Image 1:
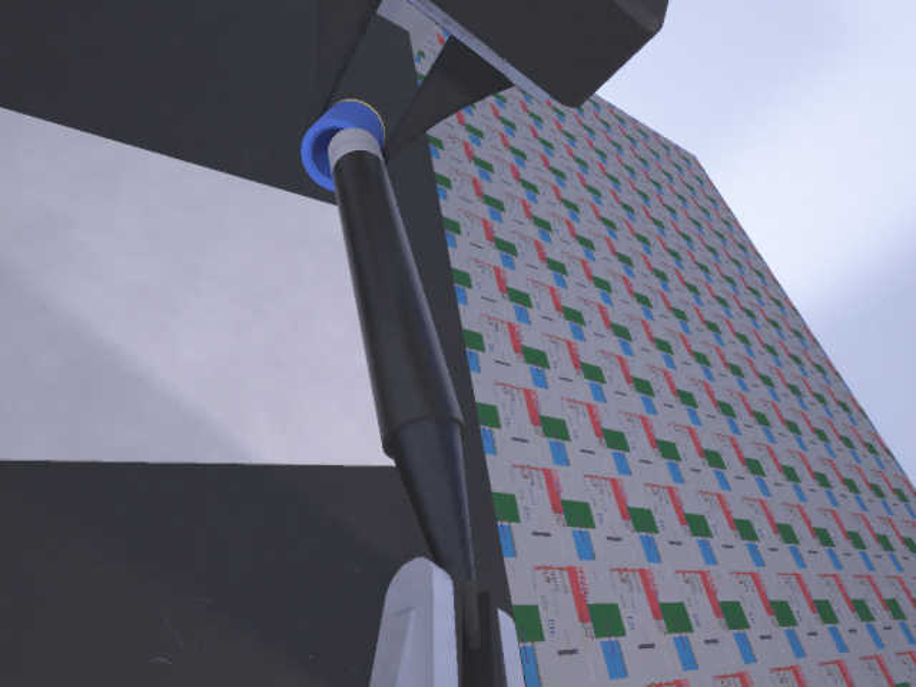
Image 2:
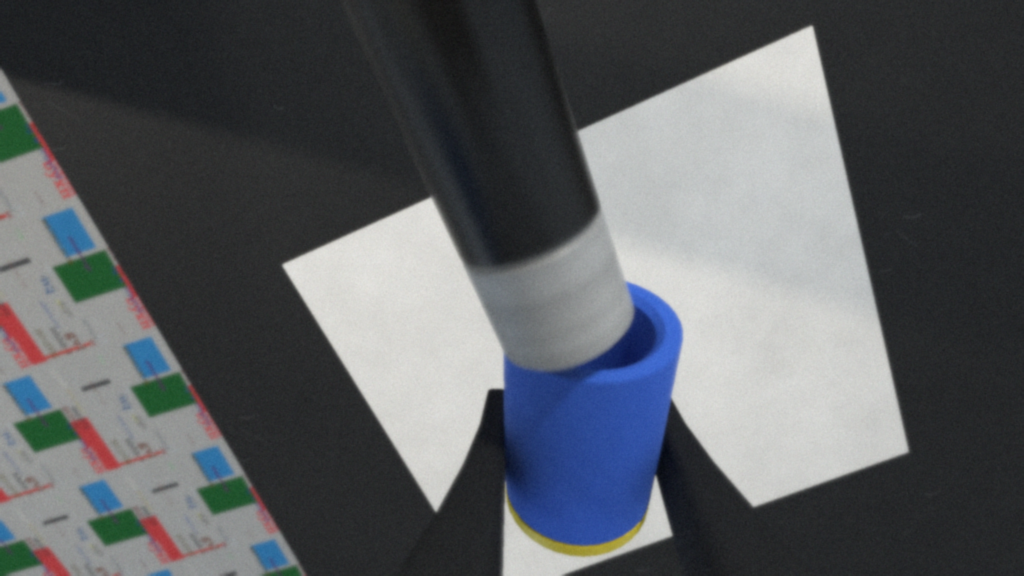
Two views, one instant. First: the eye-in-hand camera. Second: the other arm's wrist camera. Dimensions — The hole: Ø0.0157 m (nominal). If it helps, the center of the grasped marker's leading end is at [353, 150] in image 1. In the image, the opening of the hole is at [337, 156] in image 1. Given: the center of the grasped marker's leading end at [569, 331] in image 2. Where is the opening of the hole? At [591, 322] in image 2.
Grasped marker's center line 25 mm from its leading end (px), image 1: [365, 198]
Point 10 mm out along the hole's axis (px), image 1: [330, 166]
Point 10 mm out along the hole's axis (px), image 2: [598, 250]
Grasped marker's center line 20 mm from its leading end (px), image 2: [504, 167]
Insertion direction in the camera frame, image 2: [0.00, 0.83, 0.56]
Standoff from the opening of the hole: 3 mm
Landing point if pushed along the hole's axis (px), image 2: [568, 349]
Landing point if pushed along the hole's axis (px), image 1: [355, 148]
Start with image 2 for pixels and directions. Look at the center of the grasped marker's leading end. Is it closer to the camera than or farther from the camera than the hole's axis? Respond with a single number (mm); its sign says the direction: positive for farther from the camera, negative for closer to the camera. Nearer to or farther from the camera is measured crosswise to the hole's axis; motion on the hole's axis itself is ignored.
-6
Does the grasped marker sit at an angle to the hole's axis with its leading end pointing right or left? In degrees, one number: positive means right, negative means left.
21
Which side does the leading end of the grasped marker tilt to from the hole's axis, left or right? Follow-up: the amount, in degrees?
21° right
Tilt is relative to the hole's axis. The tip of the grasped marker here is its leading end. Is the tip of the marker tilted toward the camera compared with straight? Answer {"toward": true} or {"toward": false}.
{"toward": true}
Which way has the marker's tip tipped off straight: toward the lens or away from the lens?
Toward the lens, by 2°.
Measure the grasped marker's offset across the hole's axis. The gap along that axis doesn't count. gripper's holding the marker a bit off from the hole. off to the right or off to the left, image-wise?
to the left
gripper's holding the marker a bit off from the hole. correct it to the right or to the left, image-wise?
to the right
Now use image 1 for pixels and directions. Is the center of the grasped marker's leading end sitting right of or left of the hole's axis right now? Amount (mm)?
6 mm right
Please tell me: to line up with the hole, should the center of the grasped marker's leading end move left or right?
Left
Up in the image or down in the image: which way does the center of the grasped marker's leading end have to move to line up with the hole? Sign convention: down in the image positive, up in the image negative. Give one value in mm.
2
